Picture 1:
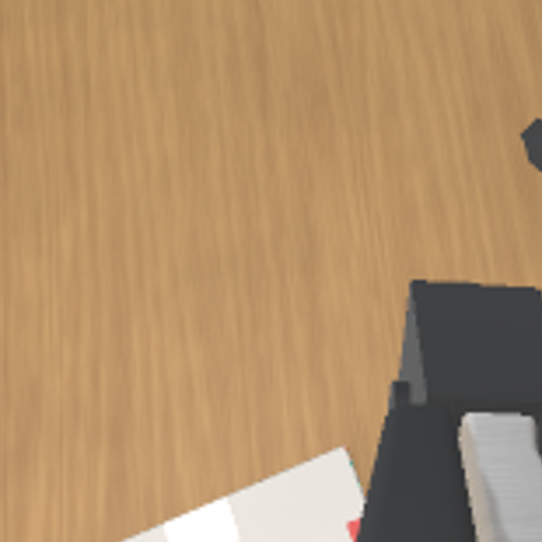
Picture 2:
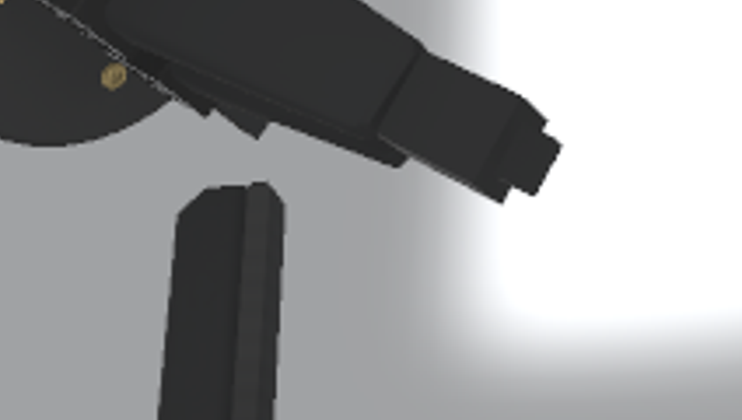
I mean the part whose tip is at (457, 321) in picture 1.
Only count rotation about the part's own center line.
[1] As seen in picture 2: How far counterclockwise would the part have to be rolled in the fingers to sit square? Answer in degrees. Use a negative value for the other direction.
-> -4.6

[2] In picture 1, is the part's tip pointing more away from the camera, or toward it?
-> away

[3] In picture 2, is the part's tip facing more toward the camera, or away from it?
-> toward

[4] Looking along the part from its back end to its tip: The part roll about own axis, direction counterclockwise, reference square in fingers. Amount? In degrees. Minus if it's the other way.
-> -4.6

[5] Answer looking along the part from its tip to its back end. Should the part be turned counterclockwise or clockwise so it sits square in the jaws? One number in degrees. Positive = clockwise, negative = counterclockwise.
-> 4.6
